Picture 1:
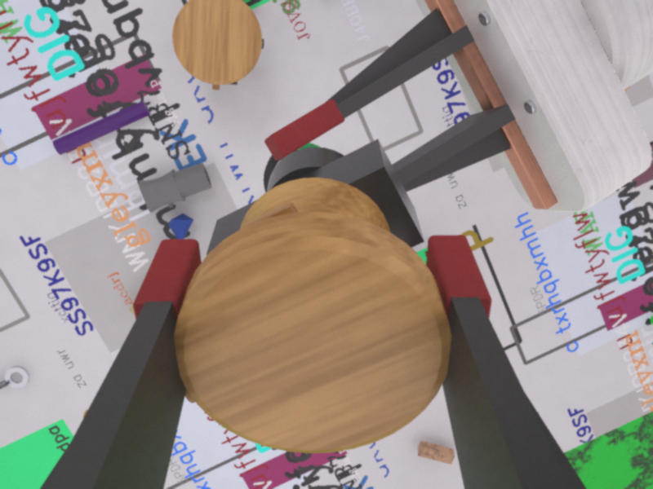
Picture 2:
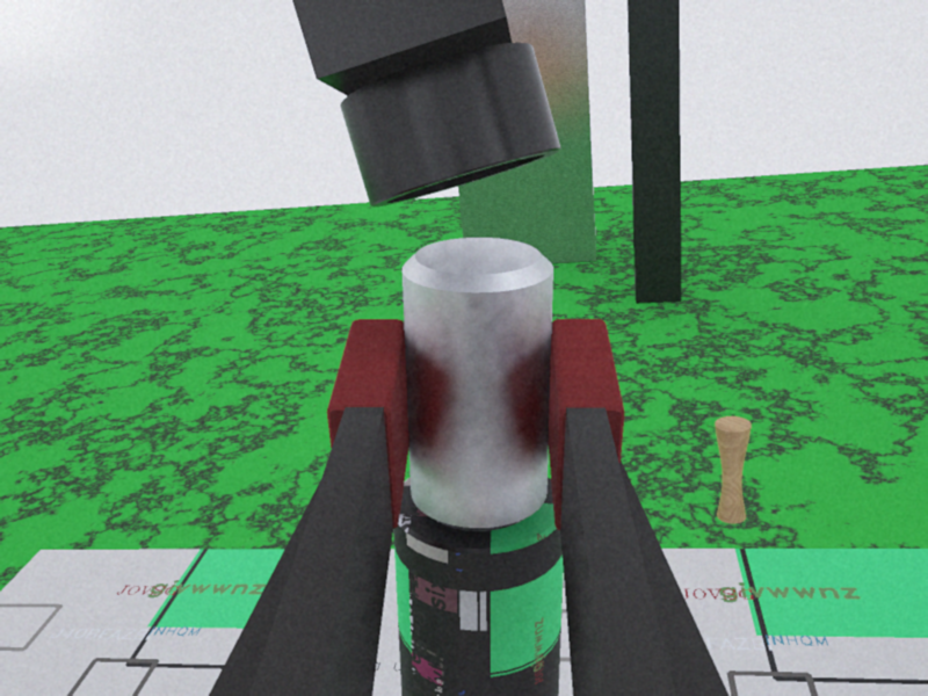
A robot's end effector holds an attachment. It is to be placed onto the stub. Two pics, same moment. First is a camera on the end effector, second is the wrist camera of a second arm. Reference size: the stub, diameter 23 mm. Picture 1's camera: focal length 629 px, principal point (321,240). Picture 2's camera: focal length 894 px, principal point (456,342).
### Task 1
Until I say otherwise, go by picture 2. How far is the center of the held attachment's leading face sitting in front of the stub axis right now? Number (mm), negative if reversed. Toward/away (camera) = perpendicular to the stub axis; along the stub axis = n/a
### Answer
+1.1
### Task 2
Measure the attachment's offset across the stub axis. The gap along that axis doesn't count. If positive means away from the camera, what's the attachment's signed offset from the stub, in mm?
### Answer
-1.1 mm
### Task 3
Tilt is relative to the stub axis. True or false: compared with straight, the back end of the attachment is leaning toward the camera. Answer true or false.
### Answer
false
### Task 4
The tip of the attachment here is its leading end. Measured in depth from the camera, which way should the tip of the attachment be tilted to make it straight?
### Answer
Away from the camera
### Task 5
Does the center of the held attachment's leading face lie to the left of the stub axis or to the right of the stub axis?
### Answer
left
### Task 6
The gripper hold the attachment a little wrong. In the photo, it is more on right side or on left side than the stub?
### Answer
Left side
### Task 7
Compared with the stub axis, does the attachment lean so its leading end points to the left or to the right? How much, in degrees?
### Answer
16 degrees right
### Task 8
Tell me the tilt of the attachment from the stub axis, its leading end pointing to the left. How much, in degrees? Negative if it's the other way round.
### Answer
-16
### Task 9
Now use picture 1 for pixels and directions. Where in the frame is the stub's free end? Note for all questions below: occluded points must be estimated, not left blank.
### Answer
(307,186)
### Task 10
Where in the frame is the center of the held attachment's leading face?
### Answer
(315,191)
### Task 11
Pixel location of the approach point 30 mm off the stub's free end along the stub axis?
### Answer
(313,192)
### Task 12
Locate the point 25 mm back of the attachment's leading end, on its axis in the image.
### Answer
(315,231)
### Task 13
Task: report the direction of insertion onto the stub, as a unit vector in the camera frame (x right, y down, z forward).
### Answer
[-0.07, -0.14, 0.99]
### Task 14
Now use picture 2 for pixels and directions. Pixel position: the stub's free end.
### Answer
(477,254)
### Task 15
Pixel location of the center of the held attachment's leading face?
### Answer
(465,179)
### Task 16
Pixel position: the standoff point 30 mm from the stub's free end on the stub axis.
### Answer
(476,47)
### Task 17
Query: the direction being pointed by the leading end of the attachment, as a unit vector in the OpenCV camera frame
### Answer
[0.28, 0.95, 0.12]
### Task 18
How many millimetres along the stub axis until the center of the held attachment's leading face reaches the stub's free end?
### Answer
11.8 mm
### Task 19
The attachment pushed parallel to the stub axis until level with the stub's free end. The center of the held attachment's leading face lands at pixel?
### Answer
(466,257)
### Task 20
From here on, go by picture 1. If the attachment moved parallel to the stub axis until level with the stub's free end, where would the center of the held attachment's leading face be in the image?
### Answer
(313,189)
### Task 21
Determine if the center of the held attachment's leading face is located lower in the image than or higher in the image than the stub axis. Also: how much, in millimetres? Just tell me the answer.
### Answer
0.9 mm lower
